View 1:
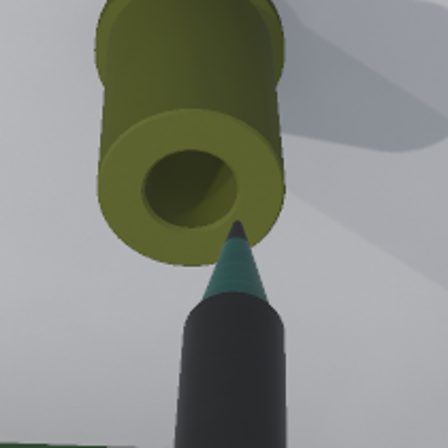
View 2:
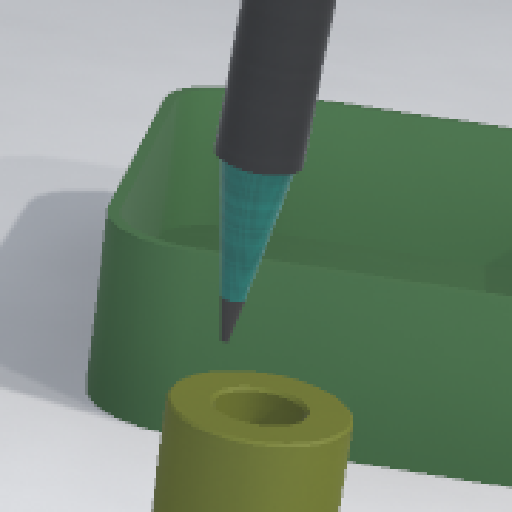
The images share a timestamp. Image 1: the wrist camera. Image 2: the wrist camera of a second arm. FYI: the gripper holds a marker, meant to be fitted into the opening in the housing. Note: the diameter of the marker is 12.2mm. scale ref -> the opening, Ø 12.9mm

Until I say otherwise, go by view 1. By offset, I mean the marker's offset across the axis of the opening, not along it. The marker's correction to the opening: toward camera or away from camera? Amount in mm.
Away from camera, 0.6 mm.

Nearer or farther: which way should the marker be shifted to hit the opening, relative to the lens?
Farther

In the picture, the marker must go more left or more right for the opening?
More left

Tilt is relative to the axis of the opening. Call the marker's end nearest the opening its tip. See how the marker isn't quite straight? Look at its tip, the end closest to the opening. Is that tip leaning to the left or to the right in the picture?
Right

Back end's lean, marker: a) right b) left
b

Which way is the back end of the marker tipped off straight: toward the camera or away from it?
The back end is tipped toward the camera.
